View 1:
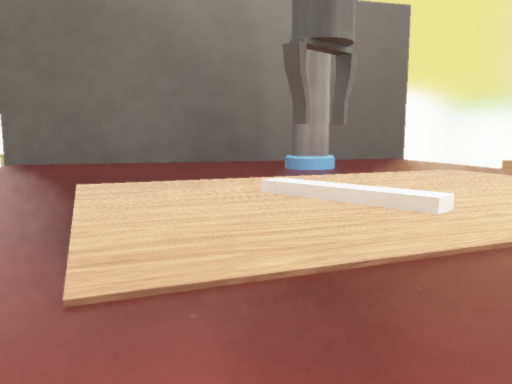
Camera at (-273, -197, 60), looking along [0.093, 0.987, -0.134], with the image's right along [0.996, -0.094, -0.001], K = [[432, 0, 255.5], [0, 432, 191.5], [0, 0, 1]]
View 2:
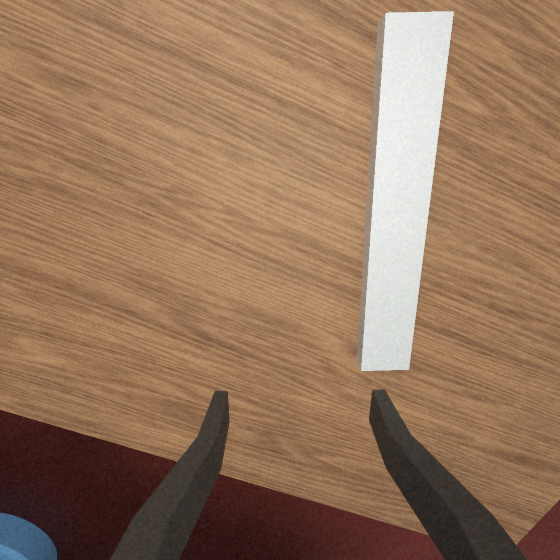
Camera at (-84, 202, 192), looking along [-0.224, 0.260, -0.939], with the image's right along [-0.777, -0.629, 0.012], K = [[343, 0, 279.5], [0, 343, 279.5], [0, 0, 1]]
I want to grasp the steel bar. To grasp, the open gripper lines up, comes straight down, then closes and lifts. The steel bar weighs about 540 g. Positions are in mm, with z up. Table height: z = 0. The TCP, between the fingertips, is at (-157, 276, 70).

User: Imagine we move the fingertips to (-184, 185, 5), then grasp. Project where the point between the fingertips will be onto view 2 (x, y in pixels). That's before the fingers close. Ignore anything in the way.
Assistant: (434, 248)

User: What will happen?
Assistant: A finger hits the steel bar on the way in.

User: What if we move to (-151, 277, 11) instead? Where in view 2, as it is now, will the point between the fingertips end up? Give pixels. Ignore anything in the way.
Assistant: (284, 334)

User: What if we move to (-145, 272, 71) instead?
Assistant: (283, 387)

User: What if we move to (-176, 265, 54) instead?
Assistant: (342, 387)

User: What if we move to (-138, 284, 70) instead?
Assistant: (254, 396)
